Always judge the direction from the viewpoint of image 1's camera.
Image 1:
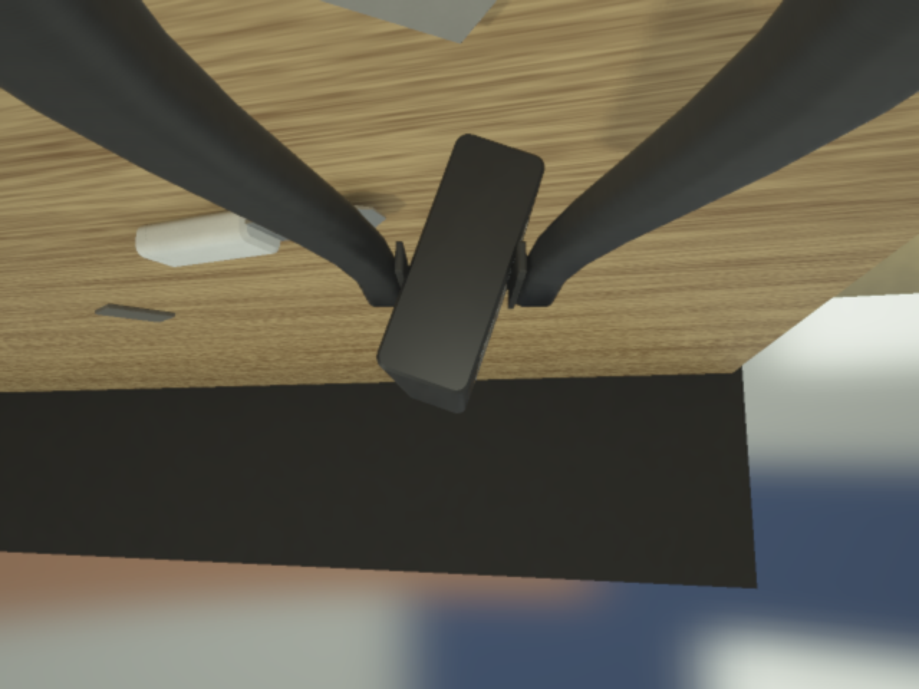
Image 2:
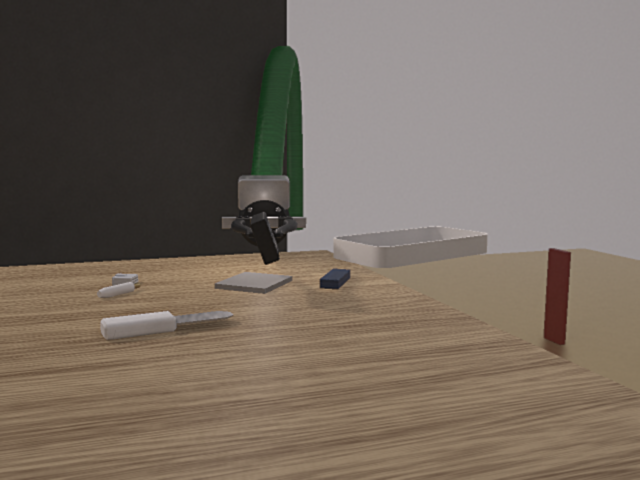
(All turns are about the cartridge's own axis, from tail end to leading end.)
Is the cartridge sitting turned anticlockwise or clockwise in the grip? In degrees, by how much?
Clockwise, 19°
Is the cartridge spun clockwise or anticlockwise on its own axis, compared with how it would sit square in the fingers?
Clockwise
